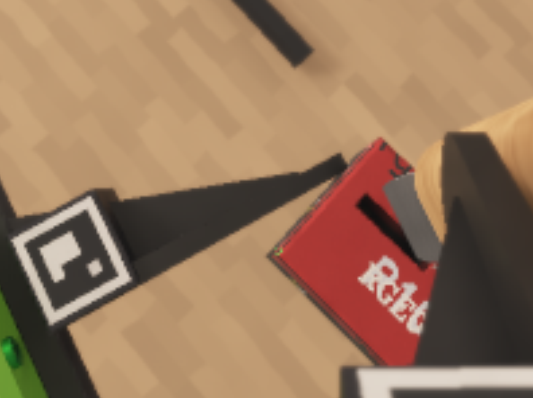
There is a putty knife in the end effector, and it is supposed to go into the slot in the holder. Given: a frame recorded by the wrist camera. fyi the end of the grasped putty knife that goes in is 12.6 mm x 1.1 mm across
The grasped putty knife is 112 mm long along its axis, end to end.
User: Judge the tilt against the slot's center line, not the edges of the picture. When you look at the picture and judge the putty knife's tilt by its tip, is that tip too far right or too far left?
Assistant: The tip is too far left.
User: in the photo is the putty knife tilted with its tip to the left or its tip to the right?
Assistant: left
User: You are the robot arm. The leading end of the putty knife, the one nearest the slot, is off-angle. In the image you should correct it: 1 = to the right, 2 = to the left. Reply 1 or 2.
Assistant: 1
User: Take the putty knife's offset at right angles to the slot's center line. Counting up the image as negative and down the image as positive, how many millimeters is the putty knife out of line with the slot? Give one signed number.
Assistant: -1.5 mm
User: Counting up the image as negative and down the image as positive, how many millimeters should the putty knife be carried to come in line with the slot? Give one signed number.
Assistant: +1.5 mm
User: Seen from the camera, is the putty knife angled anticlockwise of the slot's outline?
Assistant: No
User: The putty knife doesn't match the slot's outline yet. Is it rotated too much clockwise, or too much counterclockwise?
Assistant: It's rotated too much clockwise.
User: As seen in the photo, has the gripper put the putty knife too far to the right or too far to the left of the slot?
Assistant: It has put it too far to the right.
